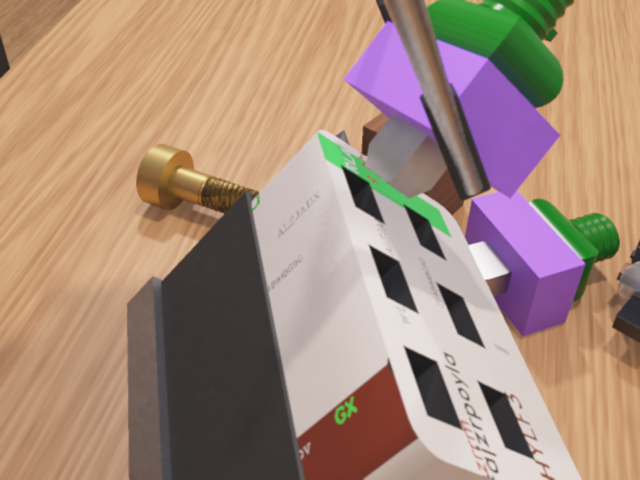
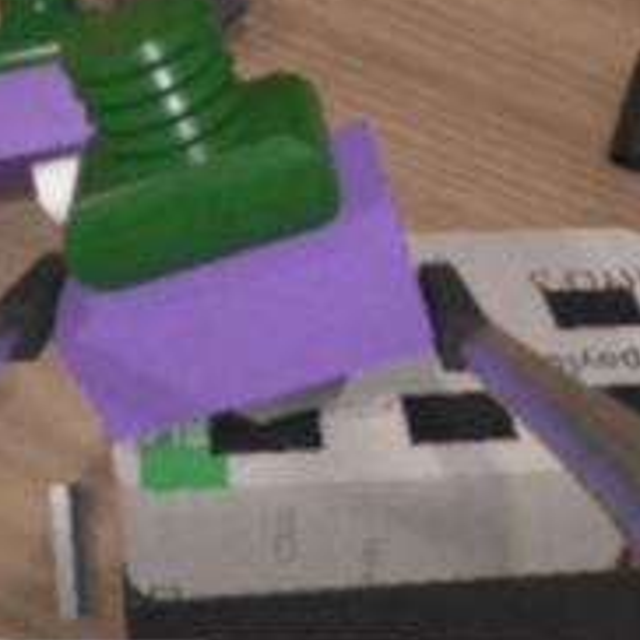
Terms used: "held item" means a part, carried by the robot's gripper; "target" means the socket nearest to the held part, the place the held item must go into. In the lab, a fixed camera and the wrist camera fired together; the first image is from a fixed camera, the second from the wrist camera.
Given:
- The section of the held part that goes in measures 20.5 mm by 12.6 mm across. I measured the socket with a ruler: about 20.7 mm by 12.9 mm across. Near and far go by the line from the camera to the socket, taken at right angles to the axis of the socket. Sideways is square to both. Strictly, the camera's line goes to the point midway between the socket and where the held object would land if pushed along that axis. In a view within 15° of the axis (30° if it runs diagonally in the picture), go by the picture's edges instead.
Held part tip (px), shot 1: (386, 182)
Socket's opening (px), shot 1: (362, 194)
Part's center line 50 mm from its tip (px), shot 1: (494, 42)
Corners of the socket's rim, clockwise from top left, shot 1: (340, 164), (369, 182), (385, 225), (355, 206)
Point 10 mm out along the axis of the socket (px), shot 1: (385, 171)
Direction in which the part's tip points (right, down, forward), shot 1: [-0.61, 0.79, 0.10]
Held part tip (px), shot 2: (297, 393)
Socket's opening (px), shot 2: (265, 426)
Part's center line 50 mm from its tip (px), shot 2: (193, 162)
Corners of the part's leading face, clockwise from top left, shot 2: (257, 387), (334, 364), (339, 398), (260, 422)
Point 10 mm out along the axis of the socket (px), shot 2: (266, 389)
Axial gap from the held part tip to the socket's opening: 0.97 cm
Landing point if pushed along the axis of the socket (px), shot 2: (295, 429)
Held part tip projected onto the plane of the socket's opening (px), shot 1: (364, 204)
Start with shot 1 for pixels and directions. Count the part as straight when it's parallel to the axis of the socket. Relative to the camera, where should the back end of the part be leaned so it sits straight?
Toward the camera
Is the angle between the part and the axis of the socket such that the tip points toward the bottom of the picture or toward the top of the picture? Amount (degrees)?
Down, 8.4°
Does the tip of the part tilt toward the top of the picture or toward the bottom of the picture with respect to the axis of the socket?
Down
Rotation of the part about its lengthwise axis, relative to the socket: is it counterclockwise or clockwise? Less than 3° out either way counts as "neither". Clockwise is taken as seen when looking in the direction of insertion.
neither
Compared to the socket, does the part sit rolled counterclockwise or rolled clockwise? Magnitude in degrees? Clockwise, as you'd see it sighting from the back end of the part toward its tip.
Clockwise, 0.6°
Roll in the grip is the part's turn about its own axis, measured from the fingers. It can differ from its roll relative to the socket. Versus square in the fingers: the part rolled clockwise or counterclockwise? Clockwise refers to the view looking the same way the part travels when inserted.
Counterclockwise
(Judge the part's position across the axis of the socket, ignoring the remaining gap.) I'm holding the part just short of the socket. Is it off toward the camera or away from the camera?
It's off toward the camera.
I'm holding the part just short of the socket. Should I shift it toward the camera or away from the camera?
I should shift it away from the camera.
